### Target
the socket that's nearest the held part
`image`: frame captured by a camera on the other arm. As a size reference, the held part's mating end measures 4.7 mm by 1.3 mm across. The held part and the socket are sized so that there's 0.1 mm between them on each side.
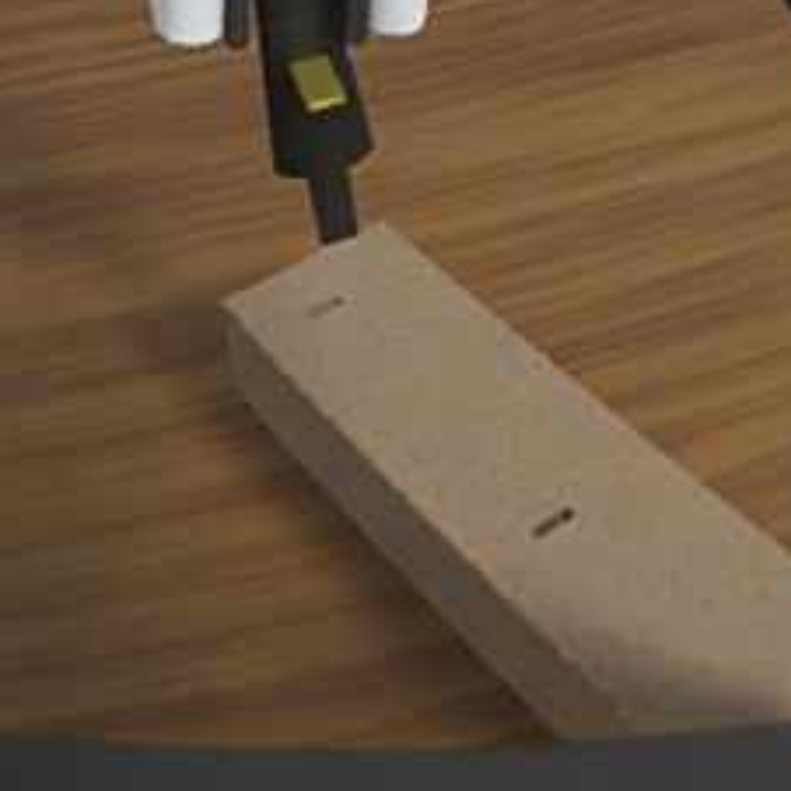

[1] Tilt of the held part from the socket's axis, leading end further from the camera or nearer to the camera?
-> Further
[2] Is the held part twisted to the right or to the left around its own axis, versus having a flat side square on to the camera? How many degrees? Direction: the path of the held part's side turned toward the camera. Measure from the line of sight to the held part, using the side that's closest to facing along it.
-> Unclear from this view: probably between 2 deg left and 29 deg right. A closer look or another angle would help.
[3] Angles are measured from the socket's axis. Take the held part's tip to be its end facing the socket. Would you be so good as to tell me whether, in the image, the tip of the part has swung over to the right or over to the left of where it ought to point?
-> It has swung 2° over to the right.
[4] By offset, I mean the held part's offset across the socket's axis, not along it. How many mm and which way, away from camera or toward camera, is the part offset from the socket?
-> 3.2 mm away from the camera.
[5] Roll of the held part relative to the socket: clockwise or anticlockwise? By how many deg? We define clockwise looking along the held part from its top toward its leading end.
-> Hard to tell from this view: somewhere between 27 deg clockwise and 4 deg anticlockwise. I'd look again from closer, or from another side.
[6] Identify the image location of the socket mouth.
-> [324, 307]
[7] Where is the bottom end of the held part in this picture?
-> [340, 237]
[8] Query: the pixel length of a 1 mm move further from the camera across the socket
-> 5.7
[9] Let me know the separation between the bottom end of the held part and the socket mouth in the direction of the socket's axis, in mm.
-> 8.0 mm
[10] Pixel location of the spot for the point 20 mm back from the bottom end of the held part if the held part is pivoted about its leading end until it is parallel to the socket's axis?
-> [320, 99]
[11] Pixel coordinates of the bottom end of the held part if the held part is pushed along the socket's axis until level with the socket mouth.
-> [346, 286]
